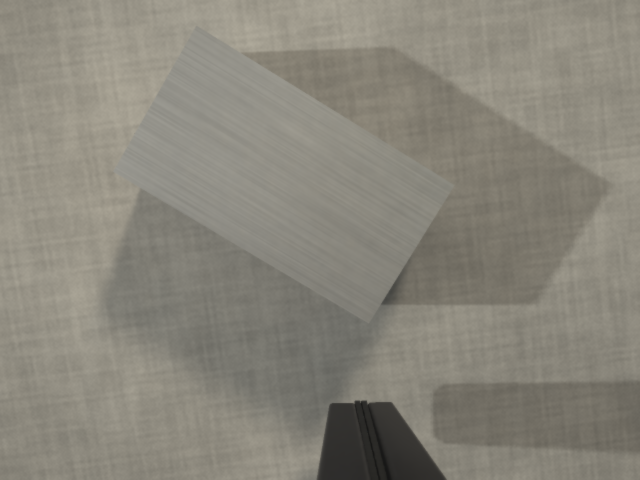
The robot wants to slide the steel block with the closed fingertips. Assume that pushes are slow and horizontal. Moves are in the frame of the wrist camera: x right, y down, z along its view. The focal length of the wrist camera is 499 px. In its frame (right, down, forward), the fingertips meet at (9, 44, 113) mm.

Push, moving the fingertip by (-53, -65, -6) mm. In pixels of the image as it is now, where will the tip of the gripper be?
(115, 139)

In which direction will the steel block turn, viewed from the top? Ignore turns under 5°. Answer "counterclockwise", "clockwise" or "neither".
clockwise
